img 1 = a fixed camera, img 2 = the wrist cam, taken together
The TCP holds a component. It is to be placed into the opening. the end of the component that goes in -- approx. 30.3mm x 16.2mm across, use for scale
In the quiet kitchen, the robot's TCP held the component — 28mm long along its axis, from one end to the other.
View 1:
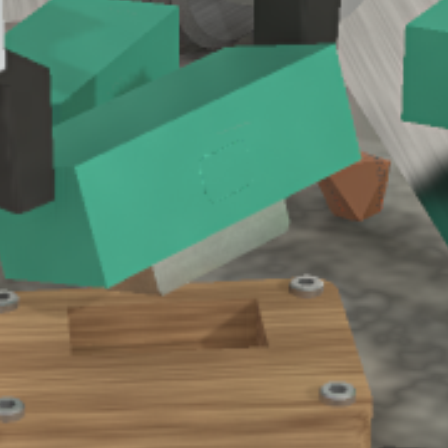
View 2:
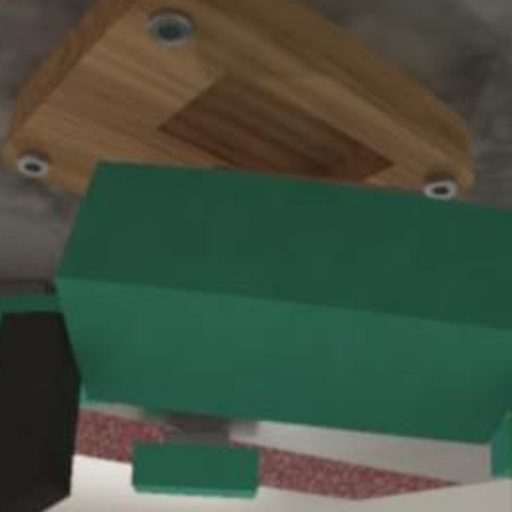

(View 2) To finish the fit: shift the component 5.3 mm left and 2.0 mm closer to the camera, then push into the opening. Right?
Not yet. Tilt the component's back end 3 degrees right and 16 degrees farther from the camera, pivoting on its leading end. Turn it 38 degrees clockwise, as seen from its back end. Then make that move, and push it straight in.

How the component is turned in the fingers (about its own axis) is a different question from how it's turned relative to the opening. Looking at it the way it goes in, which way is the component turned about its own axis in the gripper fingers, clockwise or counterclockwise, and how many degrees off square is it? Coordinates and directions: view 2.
5° clockwise

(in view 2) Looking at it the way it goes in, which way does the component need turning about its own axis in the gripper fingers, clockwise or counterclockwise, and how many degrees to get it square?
5° counterclockwise
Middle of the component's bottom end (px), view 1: (195, 260)
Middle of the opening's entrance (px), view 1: (165, 326)
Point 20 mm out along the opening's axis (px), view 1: (164, 219)
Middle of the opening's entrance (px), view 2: (279, 145)
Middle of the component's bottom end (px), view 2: (312, 214)
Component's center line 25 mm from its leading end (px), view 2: (299, 352)
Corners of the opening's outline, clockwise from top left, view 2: (155, 129), (232, 67), (396, 164), (314, 205)
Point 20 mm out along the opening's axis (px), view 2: (274, 261)
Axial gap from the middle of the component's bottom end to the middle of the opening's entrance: 11.1 mm
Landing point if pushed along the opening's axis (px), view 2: (313, 153)
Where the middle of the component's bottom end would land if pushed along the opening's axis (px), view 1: (195, 320)

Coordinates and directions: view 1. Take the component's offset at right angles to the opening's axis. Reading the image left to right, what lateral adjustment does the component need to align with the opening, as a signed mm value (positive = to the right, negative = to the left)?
-5.1 mm

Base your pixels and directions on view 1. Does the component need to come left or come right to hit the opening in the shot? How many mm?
Left, 5.1 mm
